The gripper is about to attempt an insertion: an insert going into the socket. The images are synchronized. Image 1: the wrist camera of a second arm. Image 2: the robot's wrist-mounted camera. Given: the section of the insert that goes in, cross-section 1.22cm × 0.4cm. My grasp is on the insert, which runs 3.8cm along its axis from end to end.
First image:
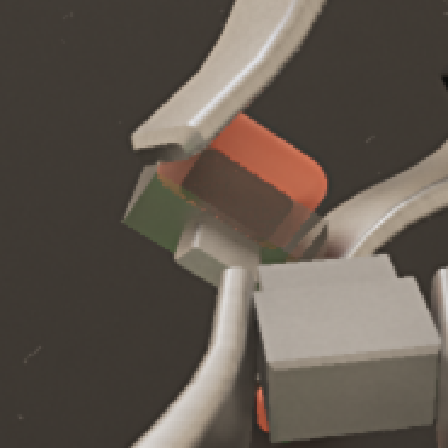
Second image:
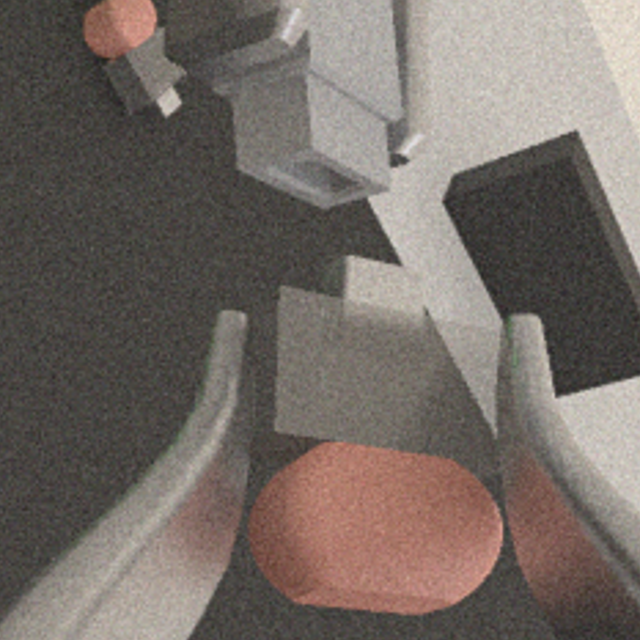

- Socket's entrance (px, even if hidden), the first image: x=323, y=288
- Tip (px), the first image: x=218, y=274
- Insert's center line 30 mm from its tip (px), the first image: x=241, y=176
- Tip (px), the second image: x=378, y=269
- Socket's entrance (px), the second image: x=318, y=180
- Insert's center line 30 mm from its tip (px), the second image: x=375, y=525
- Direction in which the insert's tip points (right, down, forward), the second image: [0.01, -0.96, 0.29]
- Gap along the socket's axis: 6.9 mm
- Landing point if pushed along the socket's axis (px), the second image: x=372, y=210
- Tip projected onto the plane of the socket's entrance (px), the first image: x=223, y=301

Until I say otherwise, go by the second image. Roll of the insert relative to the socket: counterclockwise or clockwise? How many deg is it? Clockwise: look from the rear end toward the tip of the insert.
Counterclockwise, 35°

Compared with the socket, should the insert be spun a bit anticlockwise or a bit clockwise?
clockwise

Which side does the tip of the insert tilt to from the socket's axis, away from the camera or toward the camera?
Away

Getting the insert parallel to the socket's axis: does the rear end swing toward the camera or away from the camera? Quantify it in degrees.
Away, 10°

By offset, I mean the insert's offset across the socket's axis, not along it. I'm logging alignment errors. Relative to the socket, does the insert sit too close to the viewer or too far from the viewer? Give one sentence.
It sits too far from the viewer.

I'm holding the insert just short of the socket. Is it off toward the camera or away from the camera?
It's off away from the camera.

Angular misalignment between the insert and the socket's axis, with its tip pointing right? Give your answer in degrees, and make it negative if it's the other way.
6

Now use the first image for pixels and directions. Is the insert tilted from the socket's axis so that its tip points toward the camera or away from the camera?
Toward

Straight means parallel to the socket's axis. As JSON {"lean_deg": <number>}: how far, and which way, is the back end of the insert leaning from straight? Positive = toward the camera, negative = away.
{"lean_deg": -2}
